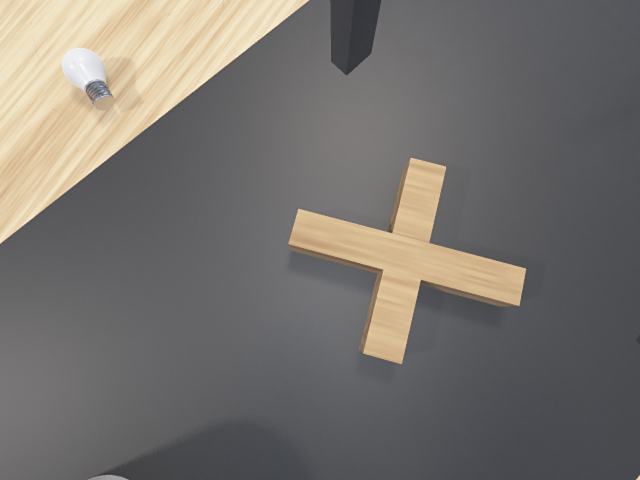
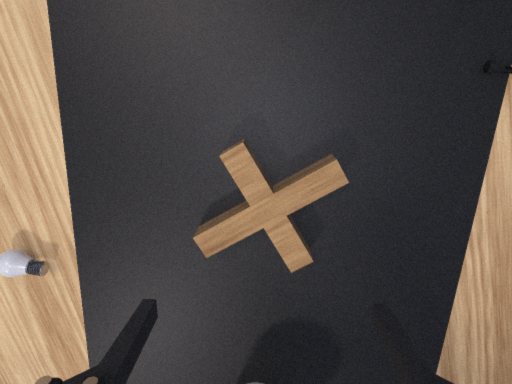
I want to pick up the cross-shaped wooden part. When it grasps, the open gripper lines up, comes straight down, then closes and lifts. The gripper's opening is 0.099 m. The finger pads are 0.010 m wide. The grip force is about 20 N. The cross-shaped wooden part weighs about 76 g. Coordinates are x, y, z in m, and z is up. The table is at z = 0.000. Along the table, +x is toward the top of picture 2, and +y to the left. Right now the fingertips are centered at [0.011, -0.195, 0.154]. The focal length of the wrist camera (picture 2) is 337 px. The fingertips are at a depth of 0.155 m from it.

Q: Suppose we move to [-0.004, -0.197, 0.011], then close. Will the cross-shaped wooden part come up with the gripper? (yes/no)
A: no
